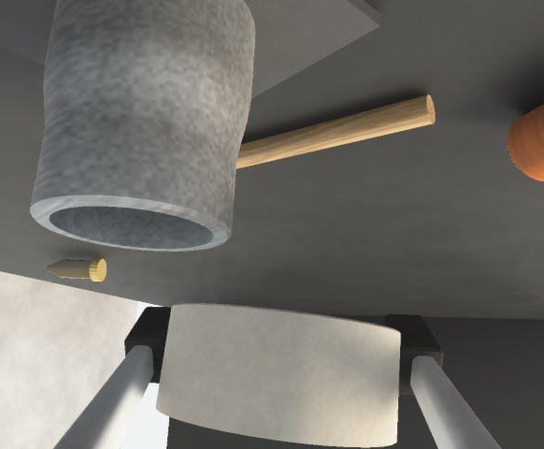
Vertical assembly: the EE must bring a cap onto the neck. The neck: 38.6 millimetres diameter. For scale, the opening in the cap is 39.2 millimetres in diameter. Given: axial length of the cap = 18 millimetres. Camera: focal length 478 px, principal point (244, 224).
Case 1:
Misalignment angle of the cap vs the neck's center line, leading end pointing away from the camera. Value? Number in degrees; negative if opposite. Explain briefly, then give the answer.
Leading end at (283, 320)
10 mm back along its center line: (278, 374)
If it were straight, that would be at (281, 374)
The difference has a component of 0.1 px away from the camera
At about 0.87 px/mm, that's 0.1 / 0.87 = 0.1 mm
Its rear end leans asin(0.1 / 10) = 1° that way, so its leading end points towards the camera
Final answer: -1
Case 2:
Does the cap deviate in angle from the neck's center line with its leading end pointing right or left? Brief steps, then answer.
Leading end at (283, 320)
10 mm back along its center line: (278, 374)
If it were straight, that would be at (281, 374)
The difference has a component of 3.2 px left
At about 5.3 px/mm, that's 3.2 / 5.3 = 0.6 mm
Its rear end leans asin(0.6 / 10) = 3° that way, so its leading end points right
Final answer: right
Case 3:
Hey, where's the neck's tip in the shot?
(134, 230)
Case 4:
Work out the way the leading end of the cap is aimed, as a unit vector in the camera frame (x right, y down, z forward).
[0.12, -0.96, 0.26]
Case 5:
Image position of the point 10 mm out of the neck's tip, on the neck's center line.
(127, 281)
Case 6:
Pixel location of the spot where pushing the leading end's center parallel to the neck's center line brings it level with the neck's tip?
(286, 242)
